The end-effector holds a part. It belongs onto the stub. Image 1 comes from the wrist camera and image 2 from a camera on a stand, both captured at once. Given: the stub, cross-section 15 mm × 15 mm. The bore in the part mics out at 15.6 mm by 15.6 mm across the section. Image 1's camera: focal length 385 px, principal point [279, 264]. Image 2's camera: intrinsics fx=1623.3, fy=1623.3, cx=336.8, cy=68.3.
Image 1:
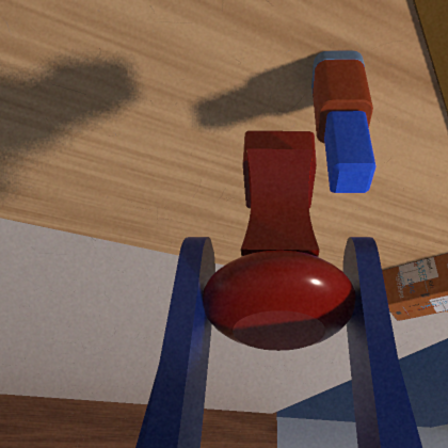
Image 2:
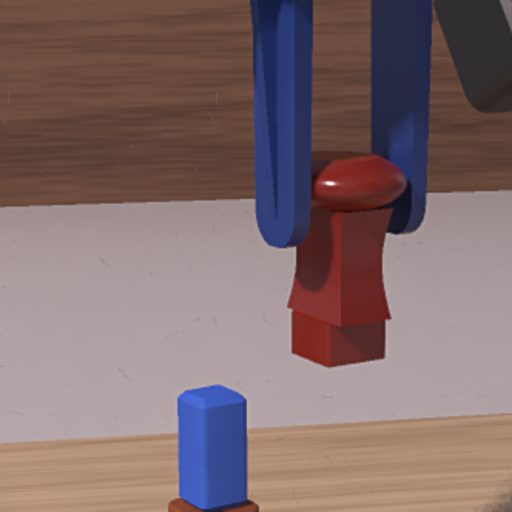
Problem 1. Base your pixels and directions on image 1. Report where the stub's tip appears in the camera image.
[352, 182]
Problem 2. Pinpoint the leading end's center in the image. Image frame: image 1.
[279, 157]
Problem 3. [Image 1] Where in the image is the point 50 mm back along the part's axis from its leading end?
[279, 313]
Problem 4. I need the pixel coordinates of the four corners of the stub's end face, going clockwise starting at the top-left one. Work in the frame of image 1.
[339, 171], [371, 171], [364, 192], [335, 193]
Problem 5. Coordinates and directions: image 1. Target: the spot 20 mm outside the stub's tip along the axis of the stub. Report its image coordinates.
[359, 227]
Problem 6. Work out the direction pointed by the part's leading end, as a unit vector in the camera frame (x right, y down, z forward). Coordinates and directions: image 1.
[0.00, -0.85, 0.52]
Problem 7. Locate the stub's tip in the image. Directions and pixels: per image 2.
[211, 391]
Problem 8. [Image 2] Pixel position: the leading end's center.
[337, 355]
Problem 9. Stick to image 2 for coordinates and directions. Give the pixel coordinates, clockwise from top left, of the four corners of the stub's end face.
[184, 390], [219, 384], [239, 392], [204, 399]
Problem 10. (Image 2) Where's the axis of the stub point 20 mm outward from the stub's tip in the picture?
[211, 319]
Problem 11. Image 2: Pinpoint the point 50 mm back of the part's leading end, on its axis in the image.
[339, 173]
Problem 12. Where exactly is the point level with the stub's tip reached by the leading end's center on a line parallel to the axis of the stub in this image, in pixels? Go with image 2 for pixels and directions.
[338, 394]
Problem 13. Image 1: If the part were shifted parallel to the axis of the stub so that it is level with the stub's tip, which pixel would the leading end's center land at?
[278, 132]
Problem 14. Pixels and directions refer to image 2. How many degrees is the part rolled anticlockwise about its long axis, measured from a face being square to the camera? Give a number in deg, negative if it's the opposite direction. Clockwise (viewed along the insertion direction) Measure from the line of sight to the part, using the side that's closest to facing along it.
34
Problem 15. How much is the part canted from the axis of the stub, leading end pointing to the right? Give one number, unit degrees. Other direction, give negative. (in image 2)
-1
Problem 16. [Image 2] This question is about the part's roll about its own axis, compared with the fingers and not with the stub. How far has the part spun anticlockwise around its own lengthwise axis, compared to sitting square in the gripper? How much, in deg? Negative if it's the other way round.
-1
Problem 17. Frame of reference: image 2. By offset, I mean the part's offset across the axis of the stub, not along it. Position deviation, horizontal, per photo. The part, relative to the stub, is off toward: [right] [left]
Right
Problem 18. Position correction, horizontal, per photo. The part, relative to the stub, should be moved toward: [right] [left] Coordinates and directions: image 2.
Left
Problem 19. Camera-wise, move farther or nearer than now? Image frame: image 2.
Farther
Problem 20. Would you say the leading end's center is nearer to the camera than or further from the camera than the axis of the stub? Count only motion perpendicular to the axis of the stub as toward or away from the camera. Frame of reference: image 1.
Nearer
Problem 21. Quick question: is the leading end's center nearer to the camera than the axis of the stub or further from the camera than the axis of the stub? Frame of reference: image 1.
Nearer
